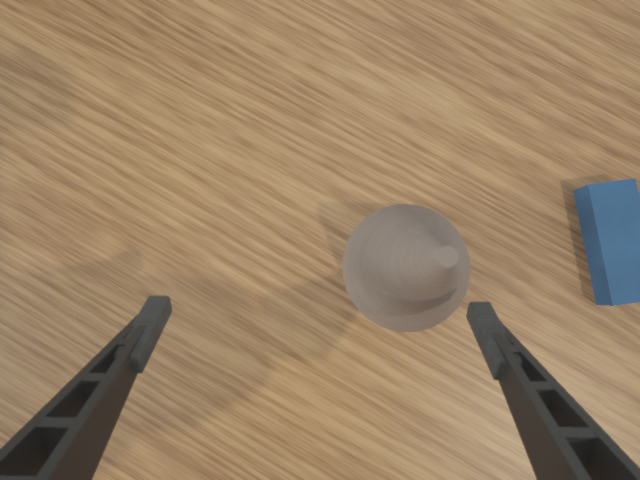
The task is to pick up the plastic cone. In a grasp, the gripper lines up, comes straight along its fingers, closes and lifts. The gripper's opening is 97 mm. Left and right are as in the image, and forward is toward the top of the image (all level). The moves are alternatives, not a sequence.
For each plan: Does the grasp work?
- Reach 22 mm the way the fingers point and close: No
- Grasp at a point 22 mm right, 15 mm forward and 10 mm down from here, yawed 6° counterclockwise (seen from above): Yes
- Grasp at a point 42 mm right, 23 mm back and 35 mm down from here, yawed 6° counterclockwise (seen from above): No
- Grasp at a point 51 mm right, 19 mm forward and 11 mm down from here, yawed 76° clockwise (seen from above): No
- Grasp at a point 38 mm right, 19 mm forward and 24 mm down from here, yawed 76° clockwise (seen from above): Yes
